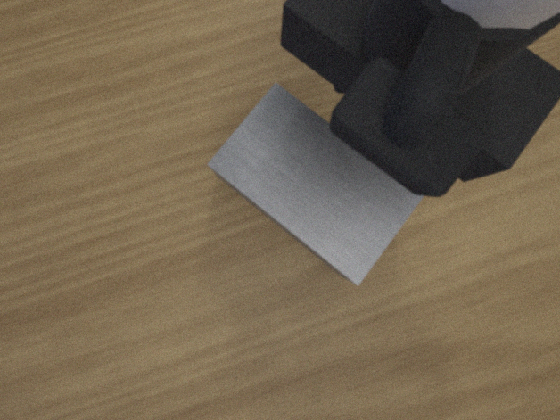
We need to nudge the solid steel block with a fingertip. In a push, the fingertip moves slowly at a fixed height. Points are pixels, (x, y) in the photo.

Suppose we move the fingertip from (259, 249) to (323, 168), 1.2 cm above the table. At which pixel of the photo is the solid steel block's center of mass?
(310, 185)

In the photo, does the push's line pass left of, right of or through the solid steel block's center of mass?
Through it

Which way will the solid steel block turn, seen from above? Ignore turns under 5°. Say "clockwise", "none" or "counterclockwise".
none
